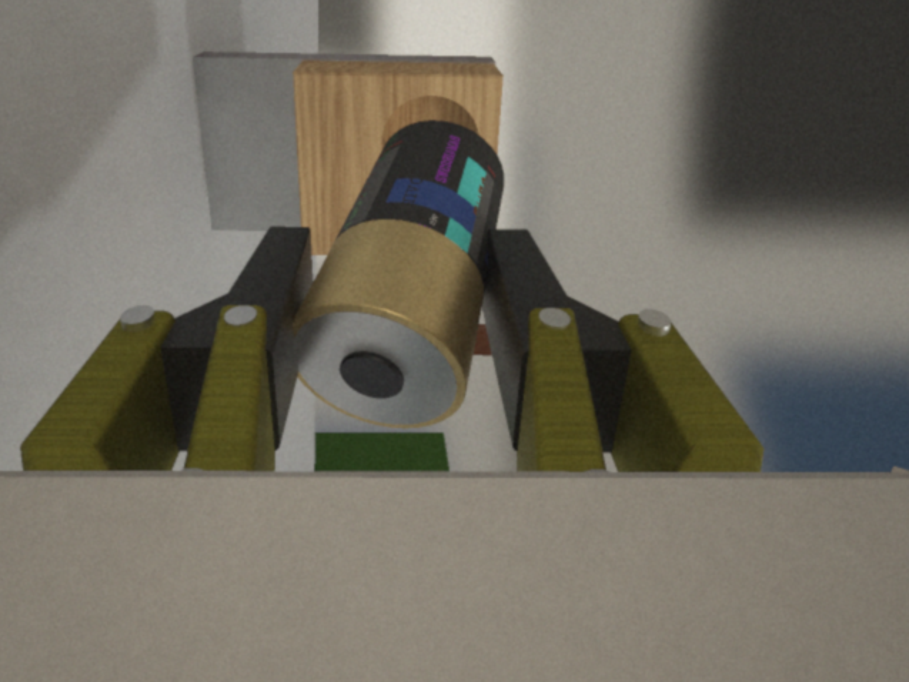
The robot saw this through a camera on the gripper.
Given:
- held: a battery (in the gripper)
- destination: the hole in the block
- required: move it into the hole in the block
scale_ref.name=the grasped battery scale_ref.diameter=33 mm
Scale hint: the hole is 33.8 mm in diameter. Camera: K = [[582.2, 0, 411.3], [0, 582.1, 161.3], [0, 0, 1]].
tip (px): (440, 175)
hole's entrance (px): (430, 143)
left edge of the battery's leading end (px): (380, 174)
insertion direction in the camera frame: [-0.01, -0.35, 0.94]
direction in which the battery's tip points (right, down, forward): [0.23, -0.54, 0.81]
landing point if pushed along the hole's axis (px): (431, 121)
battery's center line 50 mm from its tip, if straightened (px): (457, 278)

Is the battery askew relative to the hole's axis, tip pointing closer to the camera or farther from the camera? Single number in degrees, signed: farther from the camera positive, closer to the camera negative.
-12

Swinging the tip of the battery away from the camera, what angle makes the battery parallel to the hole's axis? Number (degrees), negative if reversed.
12

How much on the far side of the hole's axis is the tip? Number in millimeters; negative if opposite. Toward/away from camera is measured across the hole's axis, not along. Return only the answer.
-7.8

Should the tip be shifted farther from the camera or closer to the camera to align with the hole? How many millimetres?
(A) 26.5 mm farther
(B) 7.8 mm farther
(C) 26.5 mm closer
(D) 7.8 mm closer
B

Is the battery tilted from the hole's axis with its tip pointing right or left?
right

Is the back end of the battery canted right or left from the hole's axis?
left

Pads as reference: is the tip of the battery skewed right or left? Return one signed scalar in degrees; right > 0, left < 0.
14
